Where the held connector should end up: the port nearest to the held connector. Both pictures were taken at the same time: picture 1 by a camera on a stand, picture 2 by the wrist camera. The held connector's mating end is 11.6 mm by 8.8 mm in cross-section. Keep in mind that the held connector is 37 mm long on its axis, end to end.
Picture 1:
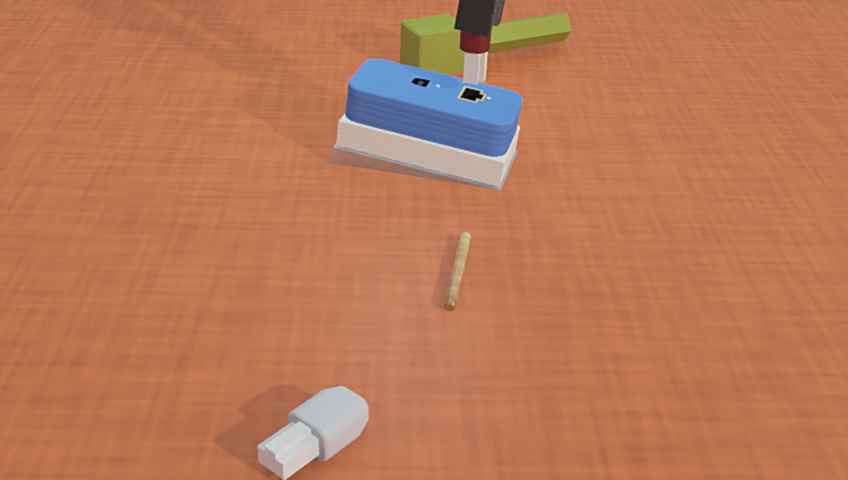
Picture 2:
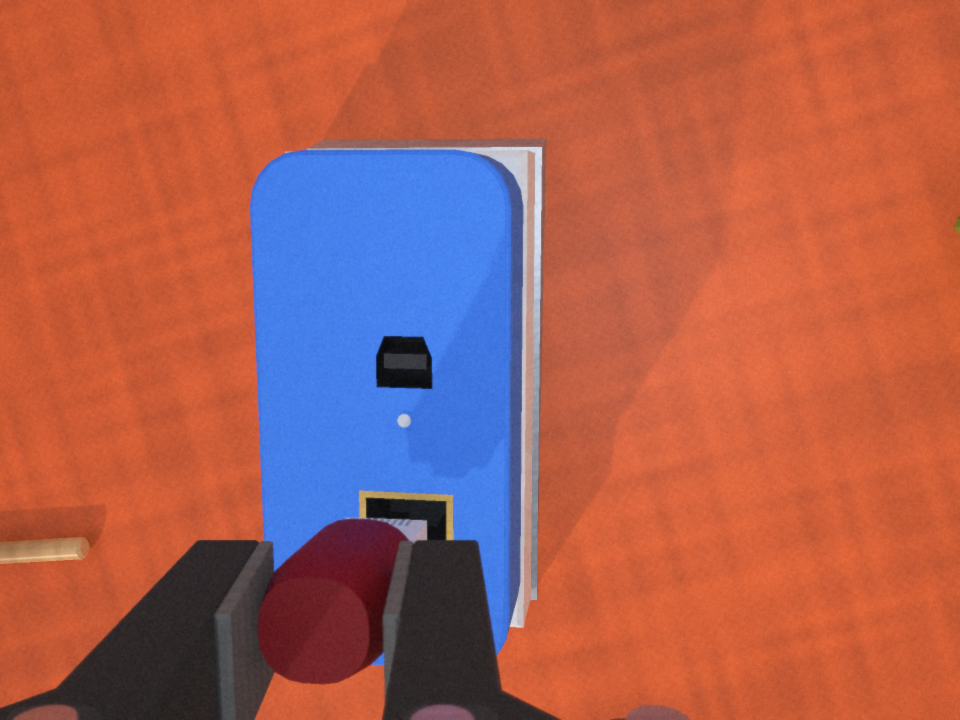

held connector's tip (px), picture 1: (472, 79)
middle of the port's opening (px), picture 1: (470, 94)
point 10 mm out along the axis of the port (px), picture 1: (474, 74)
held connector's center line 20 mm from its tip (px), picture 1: (475, 38)
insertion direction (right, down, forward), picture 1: [-0.14, 0.82, 0.55]
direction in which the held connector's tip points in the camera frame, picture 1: [-0.04, 0.87, 0.50]
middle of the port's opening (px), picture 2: (406, 522)
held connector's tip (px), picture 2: (387, 541)
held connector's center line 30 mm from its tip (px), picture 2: (331, 608)
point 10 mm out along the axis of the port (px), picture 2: (390, 546)
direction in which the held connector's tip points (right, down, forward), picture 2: [0.11, -0.06, 0.99]
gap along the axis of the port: 7.9 mm
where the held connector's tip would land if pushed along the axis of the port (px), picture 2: (399, 522)
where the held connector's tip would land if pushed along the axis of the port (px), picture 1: (470, 95)

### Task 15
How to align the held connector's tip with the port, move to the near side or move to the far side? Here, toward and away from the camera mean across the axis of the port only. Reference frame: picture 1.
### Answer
far side

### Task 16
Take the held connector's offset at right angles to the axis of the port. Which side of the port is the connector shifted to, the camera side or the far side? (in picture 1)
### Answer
The camera side, 1.0 mm.

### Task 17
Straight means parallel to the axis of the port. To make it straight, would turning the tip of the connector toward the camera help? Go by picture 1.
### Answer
No

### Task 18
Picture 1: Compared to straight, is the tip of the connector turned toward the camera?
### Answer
Yes

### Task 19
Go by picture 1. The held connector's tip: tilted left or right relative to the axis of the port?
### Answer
right
